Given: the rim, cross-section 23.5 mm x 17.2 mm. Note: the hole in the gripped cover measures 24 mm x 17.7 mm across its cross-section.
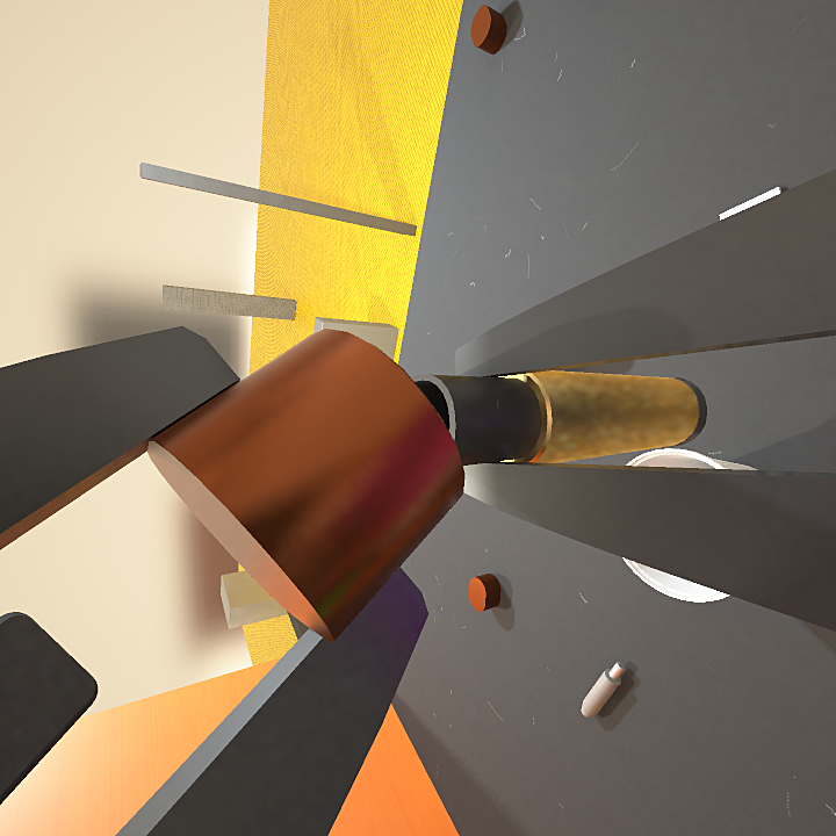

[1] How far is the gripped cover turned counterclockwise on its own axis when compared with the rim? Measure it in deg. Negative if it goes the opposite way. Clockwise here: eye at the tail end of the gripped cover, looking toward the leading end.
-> 9.2
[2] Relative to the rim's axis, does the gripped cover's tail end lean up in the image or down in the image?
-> down
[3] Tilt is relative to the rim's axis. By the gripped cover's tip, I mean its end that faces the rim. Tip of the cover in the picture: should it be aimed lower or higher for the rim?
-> lower
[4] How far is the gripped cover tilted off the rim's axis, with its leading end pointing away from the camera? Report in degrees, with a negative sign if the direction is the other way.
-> -1.6
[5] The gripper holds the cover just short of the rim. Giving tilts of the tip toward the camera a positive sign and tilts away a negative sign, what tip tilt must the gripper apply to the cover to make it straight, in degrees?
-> -1.6°
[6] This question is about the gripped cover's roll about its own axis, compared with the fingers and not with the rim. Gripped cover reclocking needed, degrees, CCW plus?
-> +6.2°
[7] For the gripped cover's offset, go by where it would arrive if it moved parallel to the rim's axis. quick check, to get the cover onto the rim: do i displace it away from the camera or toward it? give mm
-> away from the camera, 26.3 mm
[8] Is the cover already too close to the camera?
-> Yes
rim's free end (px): (411, 423)
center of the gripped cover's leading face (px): (362, 430)
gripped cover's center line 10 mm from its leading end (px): (287, 494)
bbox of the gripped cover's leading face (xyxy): [284, 326, 466, 506]
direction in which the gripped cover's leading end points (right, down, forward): [0.64, -0.59, 0.49]
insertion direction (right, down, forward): [0.79, -0.04, 0.61]
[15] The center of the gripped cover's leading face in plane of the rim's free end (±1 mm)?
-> no
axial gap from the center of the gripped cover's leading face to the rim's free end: 26.9 mm
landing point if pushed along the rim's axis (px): (527, 421)
